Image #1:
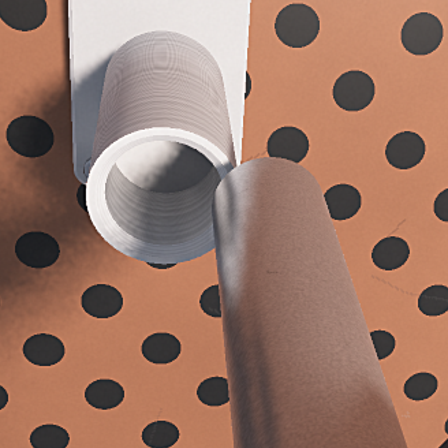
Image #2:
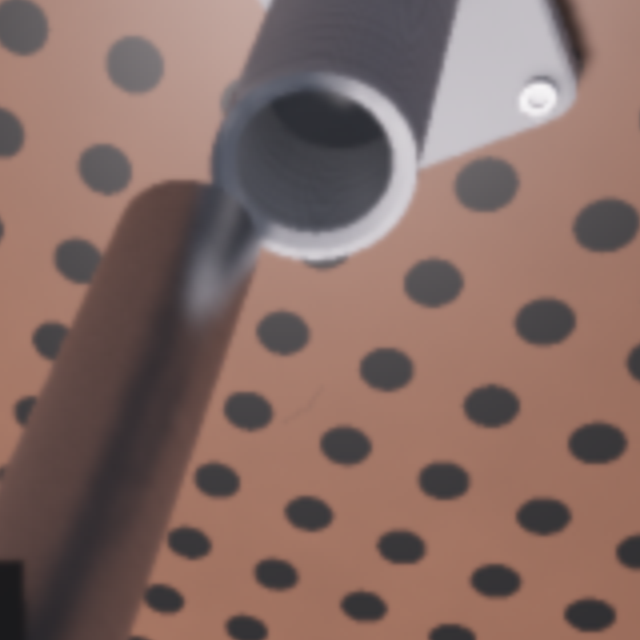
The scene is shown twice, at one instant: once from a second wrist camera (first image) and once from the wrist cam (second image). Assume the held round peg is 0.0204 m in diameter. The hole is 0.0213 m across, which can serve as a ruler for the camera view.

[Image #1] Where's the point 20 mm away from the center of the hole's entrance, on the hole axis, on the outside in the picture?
[165, 251]

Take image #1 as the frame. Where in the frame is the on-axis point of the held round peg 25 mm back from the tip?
[283, 279]

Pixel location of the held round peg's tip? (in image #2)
[187, 245]

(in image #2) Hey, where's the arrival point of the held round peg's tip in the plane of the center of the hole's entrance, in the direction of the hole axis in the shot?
[195, 224]

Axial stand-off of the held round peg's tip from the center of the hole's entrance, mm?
5.4 mm

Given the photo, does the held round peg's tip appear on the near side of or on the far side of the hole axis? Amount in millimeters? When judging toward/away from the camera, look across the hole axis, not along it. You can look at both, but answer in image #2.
13.4 mm to the far side

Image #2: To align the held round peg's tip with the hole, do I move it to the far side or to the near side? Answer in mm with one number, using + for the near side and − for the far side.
13.4

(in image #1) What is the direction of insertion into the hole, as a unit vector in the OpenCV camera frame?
[-0.20, -0.49, 0.85]

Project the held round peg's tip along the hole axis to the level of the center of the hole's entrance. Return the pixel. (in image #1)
[266, 196]

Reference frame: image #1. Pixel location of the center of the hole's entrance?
[165, 198]

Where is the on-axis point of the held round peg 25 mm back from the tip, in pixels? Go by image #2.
[144, 352]

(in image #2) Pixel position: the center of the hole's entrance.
[310, 170]

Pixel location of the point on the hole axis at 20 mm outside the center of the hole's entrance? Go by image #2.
[283, 254]

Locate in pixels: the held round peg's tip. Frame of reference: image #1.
[268, 209]

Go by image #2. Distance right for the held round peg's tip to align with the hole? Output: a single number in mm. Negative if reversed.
12.5

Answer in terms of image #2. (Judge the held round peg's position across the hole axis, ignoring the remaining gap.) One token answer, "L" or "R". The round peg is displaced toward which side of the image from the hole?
L

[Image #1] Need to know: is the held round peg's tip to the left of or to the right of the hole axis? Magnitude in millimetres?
18.3 mm right

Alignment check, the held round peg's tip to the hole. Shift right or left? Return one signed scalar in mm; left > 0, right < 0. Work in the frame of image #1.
18.3

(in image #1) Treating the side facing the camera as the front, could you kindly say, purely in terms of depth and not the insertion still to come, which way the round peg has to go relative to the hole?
Toward the front
